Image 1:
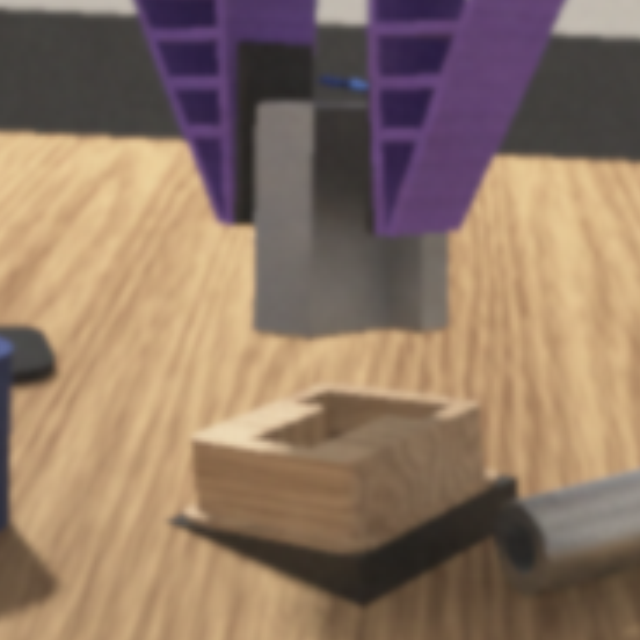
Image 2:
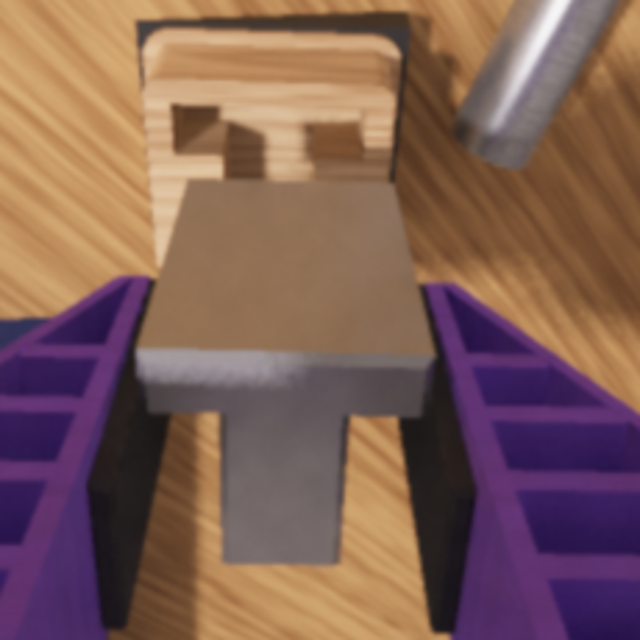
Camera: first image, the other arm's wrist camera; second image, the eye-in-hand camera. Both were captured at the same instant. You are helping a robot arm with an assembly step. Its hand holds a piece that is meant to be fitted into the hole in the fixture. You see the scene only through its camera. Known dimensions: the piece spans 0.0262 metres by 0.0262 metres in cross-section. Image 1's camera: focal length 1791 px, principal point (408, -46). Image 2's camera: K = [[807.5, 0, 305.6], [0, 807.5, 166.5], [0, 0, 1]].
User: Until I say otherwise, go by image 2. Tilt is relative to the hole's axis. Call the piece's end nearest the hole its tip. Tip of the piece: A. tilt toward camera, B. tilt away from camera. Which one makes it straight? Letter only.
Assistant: A

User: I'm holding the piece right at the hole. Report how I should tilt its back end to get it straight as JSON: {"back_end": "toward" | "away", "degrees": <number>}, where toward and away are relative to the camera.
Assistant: {"back_end": "away", "degrees": 9}

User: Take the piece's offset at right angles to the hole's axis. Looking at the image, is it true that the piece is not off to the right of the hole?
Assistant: No

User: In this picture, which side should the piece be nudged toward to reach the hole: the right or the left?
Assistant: It should be nudged toward the left.

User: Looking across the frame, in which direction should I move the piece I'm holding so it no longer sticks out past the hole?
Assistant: To the left.

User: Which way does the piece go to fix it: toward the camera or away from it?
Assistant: Toward the camera, 1.9 mm.

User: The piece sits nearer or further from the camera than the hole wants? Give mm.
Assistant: Further, 1.9 mm.
